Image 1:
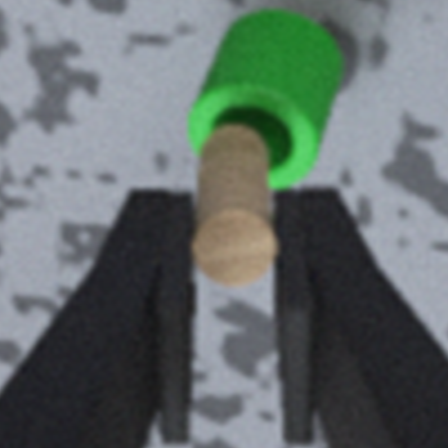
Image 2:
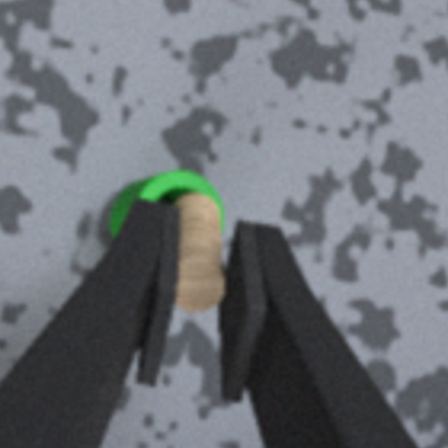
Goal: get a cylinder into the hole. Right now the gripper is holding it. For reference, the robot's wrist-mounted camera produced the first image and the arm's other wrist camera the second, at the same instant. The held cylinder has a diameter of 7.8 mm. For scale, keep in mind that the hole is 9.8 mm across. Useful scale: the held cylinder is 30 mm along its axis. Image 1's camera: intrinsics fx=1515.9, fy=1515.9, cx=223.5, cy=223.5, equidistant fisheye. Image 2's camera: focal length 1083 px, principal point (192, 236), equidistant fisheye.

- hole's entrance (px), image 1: (251, 140)
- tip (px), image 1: (233, 158)
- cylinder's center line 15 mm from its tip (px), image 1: (233, 199)
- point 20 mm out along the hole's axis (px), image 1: (208, 260)
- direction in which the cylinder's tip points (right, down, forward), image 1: [0.00, -0.33, 0.94]
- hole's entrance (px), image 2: (180, 217)
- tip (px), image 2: (195, 216)
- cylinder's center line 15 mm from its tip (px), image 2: (195, 248)
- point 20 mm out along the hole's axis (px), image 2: (224, 211)
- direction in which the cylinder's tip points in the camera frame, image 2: [0.00, -0.33, 0.94]
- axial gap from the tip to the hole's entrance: 3.2 mm
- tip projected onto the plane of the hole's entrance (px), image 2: (189, 217)
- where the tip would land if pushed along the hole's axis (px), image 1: (239, 140)
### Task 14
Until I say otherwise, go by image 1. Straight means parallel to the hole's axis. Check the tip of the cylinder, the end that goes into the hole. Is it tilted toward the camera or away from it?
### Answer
Away from it
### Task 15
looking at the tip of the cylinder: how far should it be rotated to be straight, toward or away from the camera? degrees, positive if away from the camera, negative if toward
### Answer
-28°
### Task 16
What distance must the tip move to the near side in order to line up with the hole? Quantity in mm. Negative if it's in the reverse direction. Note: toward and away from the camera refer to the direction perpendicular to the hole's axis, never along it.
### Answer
0.7
